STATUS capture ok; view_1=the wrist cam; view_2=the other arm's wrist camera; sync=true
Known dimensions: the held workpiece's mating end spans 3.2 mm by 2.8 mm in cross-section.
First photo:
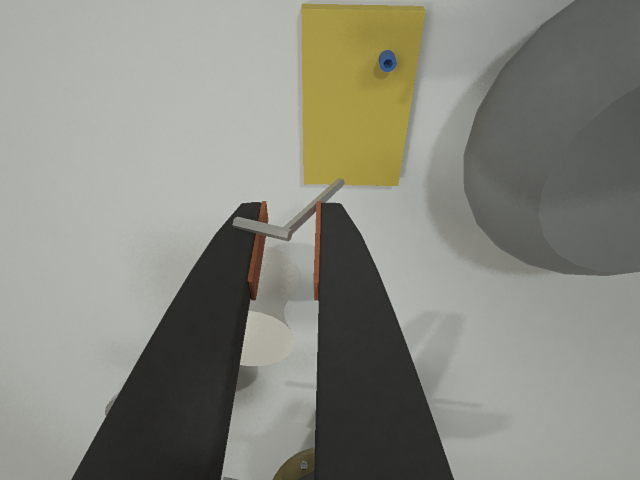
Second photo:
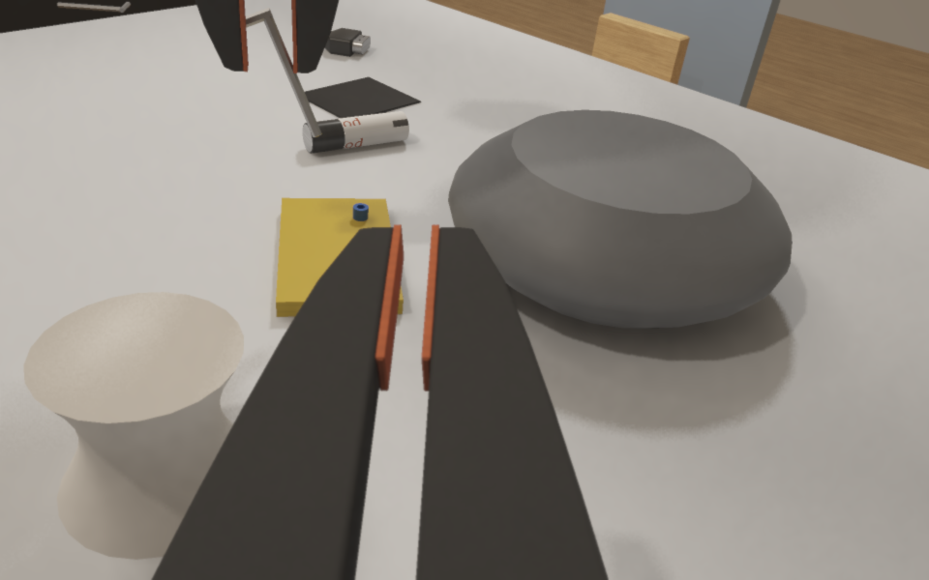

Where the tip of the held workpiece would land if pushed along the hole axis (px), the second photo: (318, 237)
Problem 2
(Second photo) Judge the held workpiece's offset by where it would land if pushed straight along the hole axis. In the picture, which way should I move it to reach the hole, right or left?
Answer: right
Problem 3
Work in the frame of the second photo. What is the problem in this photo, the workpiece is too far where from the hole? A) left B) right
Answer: A
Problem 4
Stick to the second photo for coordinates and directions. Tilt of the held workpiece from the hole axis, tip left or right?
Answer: Right
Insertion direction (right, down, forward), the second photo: [-0.10, 0.82, 0.56]
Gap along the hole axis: 39.6 mm
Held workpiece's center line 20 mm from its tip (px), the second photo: (293, 77)
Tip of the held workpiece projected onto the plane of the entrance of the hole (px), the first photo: (339, 122)
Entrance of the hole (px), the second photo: (360, 206)
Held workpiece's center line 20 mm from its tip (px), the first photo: (316, 204)
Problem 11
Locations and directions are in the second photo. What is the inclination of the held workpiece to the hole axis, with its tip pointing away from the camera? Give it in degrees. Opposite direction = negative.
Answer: -14
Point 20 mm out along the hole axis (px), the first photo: (393, 87)
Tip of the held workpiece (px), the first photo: (340, 182)
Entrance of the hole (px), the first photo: (388, 63)
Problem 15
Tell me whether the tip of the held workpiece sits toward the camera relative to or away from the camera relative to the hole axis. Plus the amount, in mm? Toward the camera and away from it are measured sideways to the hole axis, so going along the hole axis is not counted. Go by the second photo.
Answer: 23.9 mm toward
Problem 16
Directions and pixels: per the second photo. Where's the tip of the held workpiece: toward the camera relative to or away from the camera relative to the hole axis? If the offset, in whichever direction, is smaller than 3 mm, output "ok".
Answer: Toward
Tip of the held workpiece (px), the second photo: (317, 136)
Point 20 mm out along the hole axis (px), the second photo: (361, 160)
